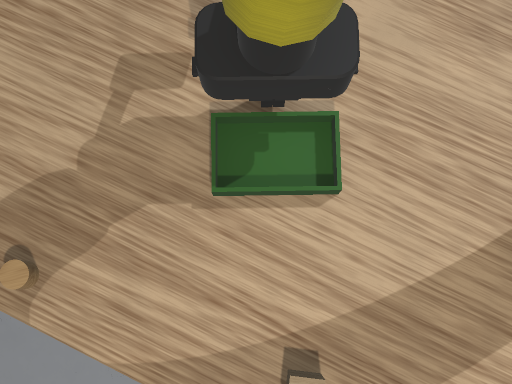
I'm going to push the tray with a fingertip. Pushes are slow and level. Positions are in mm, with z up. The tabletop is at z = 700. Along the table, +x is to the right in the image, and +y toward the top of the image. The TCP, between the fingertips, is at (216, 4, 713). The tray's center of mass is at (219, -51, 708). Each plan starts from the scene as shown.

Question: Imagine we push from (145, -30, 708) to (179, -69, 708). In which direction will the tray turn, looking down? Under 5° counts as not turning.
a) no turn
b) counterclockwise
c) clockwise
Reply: b

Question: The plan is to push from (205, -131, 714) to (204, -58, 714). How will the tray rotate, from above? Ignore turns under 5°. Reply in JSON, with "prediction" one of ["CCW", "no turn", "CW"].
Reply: {"prediction": "CW"}

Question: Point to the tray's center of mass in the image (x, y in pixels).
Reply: (275, 155)

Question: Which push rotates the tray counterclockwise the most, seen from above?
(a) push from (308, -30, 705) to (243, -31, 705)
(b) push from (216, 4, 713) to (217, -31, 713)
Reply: (a)

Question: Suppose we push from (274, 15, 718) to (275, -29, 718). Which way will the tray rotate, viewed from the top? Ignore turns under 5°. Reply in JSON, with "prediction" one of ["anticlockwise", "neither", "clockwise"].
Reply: {"prediction": "clockwise"}

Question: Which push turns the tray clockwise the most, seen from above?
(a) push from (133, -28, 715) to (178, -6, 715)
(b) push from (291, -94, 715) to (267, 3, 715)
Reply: (a)
